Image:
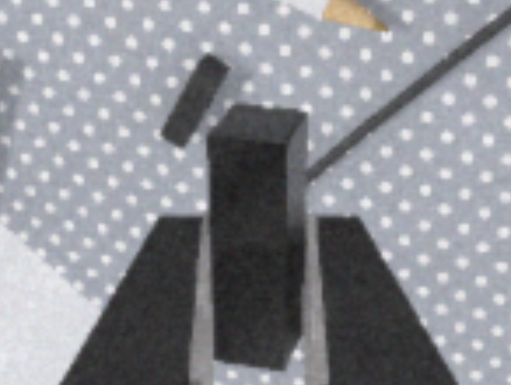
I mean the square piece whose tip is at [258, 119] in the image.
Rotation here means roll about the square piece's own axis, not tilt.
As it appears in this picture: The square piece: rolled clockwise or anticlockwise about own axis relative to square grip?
Clockwise
